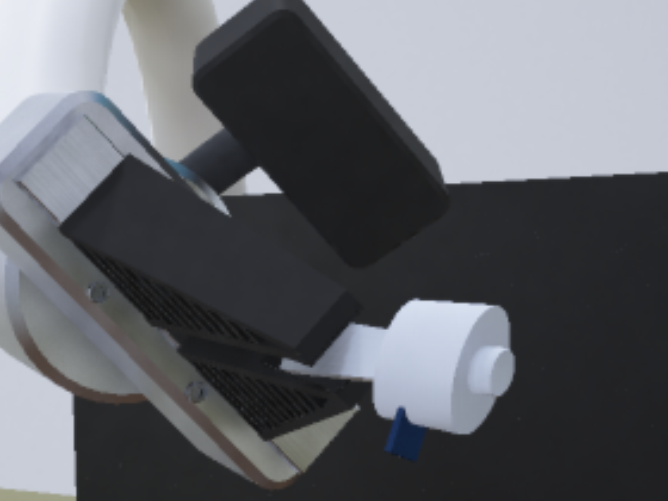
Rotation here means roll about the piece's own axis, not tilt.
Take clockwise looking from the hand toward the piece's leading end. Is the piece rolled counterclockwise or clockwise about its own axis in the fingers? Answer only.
Clockwise
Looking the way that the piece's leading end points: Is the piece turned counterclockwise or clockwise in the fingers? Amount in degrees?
Clockwise, 23.1°
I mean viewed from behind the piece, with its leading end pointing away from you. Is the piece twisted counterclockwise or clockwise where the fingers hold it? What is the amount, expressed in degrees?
Clockwise, 23.1°
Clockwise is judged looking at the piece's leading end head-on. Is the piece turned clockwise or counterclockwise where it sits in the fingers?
Counterclockwise
